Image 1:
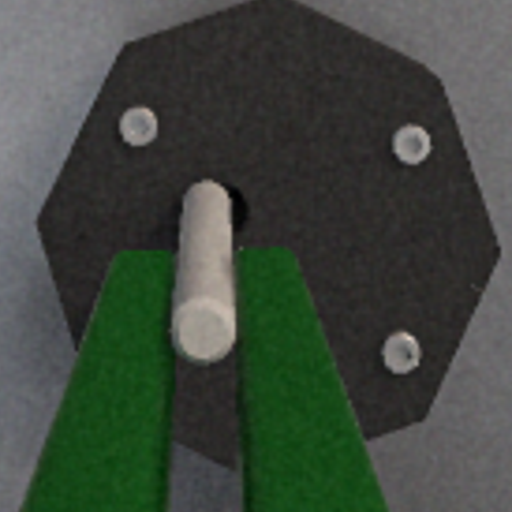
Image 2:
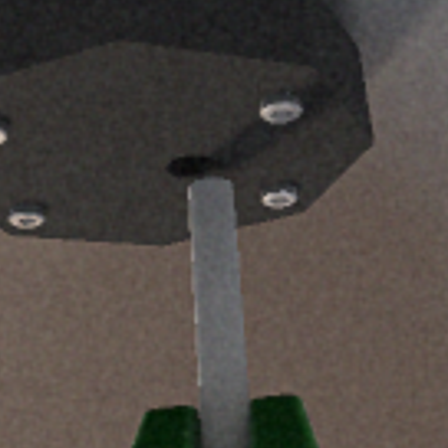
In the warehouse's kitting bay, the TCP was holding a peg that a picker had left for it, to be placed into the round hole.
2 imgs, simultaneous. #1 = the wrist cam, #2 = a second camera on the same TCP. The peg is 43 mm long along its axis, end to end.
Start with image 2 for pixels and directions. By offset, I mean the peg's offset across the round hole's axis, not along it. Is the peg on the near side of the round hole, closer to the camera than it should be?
No
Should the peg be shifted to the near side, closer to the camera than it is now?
Yes
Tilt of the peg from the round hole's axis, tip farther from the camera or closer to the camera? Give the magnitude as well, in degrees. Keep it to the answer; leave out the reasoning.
0°
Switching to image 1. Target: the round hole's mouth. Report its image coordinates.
(222, 211)
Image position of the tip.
(206, 203)
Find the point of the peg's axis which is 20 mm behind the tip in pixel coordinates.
(205, 253)
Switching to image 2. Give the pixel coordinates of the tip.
(210, 182)
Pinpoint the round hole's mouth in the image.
(192, 167)
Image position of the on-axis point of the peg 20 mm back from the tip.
(220, 343)
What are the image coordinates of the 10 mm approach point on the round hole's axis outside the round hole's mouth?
(196, 243)
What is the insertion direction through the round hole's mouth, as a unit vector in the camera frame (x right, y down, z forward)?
[-0.08, -0.82, 0.57]
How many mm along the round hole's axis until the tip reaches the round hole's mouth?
2 mm
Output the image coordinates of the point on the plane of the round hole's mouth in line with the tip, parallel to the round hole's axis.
(209, 169)
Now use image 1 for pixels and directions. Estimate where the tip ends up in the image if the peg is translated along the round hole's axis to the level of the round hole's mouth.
(206, 200)
